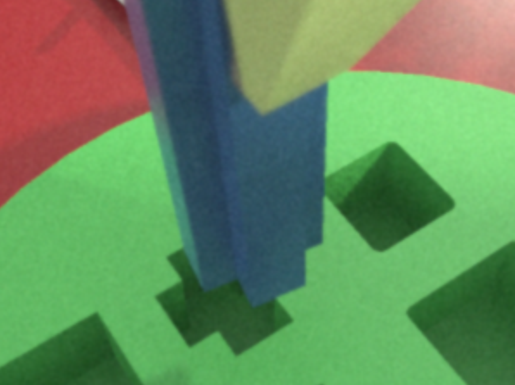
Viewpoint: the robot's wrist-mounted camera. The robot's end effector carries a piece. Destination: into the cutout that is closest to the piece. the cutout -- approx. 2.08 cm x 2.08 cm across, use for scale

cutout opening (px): (227, 288)
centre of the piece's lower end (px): (252, 248)
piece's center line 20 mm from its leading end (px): (244, 163)
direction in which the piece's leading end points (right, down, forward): [0.10, 0.55, 0.83]
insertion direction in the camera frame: [0.05, 0.53, 0.85]
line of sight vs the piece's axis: 32 degrees
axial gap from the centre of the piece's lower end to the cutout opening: 12.1 mm
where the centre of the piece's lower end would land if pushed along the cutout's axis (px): (253, 287)
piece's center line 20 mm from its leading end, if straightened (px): (251, 166)
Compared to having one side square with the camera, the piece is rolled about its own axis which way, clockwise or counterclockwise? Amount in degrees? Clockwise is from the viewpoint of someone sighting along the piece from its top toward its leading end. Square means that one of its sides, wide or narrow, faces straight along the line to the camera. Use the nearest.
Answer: 19 degrees counterclockwise
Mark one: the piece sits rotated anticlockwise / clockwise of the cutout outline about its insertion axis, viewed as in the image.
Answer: clockwise
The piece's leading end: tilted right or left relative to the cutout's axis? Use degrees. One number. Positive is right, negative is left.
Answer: +3
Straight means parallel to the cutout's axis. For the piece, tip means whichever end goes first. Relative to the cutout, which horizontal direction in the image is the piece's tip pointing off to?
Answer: Right
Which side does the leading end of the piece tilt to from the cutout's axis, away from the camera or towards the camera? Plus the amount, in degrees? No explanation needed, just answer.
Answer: 2 degrees towards
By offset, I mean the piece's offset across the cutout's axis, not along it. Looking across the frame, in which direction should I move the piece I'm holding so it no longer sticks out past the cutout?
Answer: To the left.
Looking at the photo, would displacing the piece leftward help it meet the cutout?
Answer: Yes
